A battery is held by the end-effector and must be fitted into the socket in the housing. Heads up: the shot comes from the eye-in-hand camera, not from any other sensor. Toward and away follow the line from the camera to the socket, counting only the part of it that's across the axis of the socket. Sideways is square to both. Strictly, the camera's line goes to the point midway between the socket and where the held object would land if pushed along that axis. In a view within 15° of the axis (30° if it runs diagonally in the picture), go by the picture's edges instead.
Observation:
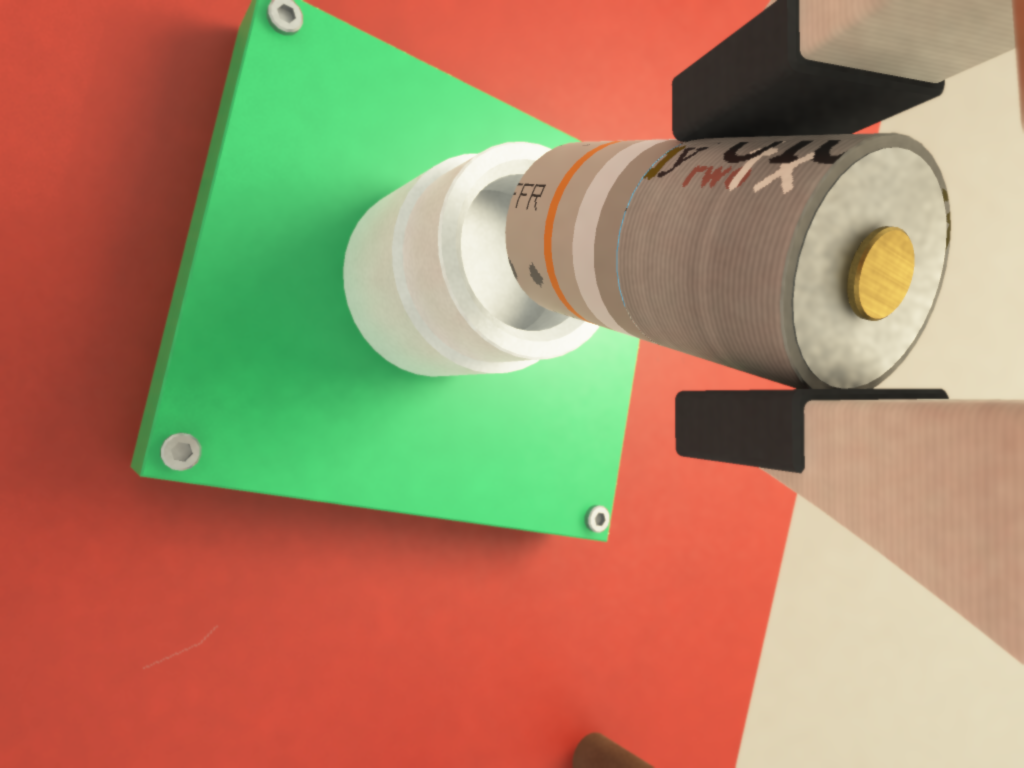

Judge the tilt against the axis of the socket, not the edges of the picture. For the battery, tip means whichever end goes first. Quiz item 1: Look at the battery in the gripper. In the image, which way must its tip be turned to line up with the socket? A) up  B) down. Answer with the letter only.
B
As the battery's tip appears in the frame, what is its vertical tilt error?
Tip tilted up
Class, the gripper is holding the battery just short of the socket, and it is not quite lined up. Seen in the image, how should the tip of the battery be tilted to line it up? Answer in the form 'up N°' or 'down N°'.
down 15°
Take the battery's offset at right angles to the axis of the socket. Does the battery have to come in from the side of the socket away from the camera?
No
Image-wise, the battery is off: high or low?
High
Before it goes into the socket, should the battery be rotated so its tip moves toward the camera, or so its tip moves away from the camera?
It should be rotated so its tip moves toward the camera.
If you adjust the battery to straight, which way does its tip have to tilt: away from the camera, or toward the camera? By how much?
Toward the camera, 6 degrees
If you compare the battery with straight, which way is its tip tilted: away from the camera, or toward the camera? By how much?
Away from the camera, 6 degrees
